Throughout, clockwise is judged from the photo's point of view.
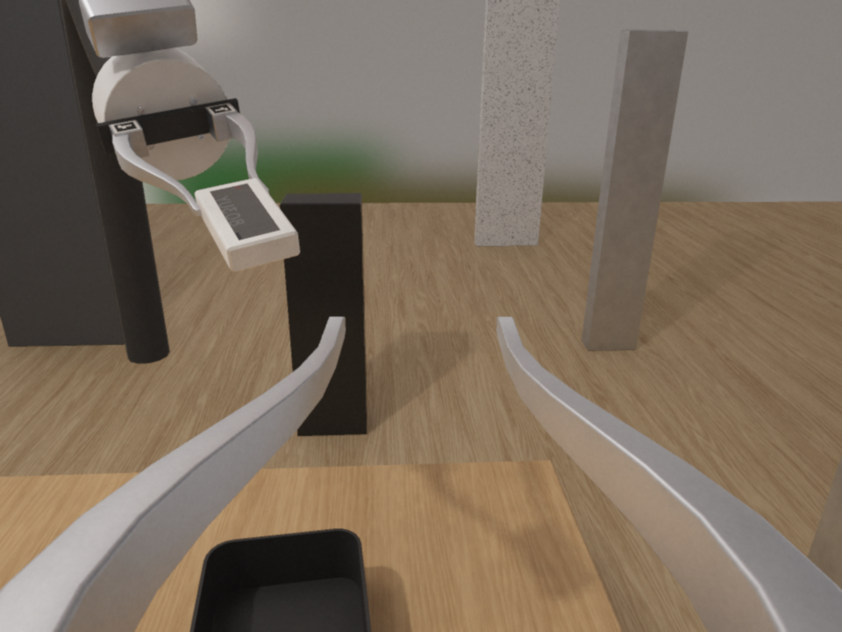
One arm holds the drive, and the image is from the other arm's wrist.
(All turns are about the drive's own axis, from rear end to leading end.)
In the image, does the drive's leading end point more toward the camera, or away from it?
toward
